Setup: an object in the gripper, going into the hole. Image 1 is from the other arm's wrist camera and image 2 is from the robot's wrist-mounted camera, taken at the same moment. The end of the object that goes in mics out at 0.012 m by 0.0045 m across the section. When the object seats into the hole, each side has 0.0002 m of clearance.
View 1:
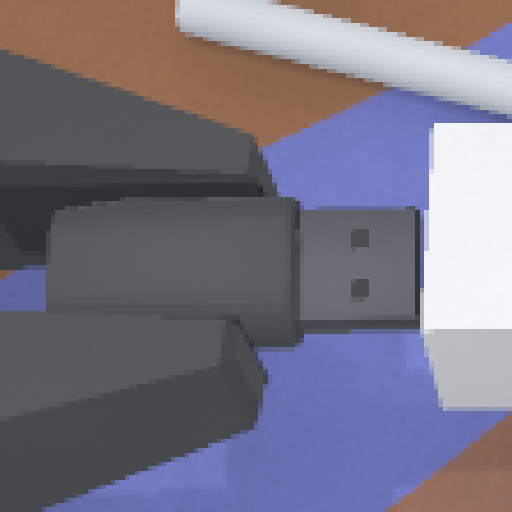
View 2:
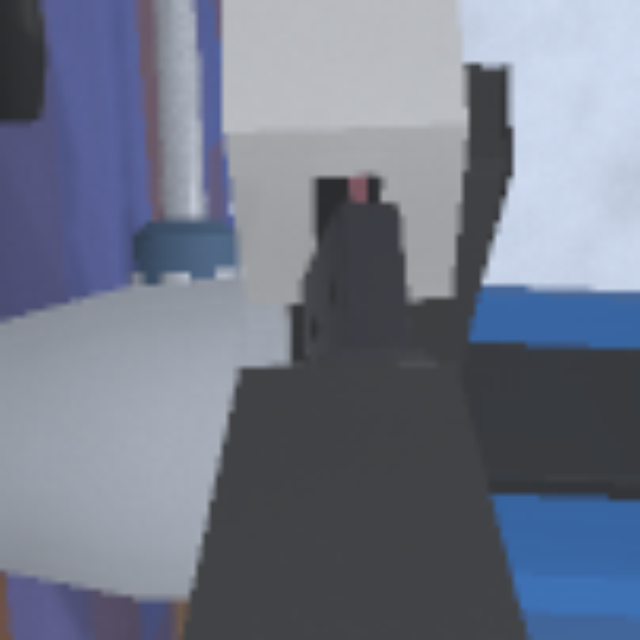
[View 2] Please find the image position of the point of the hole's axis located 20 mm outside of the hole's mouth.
(358, 470)
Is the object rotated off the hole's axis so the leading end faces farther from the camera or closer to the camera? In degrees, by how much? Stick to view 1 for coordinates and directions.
Farther, 2°
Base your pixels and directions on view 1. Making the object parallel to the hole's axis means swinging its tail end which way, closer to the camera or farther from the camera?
Farther
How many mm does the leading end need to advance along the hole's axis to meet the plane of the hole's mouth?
2 mm
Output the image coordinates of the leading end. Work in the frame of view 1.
(420, 268)
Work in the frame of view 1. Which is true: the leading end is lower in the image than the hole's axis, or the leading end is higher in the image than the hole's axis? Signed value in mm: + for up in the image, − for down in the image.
0
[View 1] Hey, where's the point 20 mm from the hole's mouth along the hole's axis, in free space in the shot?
(237, 272)
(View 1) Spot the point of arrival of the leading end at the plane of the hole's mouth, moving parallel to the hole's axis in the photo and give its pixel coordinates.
(437, 268)
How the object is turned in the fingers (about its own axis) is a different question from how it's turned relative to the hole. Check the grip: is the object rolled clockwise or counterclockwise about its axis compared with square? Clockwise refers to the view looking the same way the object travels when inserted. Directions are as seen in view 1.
Clockwise
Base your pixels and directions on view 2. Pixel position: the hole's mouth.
(347, 223)
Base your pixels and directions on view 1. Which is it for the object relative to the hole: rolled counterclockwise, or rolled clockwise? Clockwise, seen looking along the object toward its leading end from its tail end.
Clockwise
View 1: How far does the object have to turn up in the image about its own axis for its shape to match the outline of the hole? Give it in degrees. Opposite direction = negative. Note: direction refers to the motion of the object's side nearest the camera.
16
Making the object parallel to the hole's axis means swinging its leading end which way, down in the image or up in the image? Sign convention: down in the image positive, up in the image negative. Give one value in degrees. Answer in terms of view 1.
0
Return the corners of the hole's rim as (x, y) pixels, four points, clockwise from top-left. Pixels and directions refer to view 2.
(311, 177), (382, 175), (380, 264), (316, 266)
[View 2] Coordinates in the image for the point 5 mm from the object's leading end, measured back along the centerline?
(353, 302)
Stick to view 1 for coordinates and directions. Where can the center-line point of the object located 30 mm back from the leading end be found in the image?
(114, 277)
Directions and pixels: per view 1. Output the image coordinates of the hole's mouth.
(437, 268)
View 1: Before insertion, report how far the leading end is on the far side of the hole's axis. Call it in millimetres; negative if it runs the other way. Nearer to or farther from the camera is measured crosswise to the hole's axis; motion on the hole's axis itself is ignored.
0
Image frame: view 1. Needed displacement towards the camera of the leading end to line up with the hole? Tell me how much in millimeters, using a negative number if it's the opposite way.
0
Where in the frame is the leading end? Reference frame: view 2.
(348, 242)
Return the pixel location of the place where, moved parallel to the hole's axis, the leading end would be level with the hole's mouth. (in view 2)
(347, 222)
